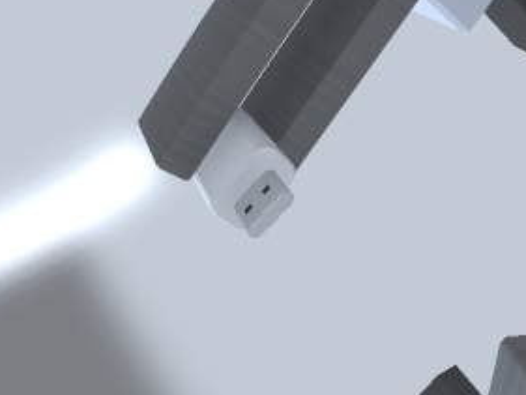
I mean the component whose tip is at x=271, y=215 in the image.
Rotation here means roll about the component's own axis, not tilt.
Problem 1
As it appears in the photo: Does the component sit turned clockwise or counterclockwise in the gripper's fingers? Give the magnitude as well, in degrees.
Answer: 9° clockwise
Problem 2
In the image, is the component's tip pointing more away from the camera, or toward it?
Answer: toward
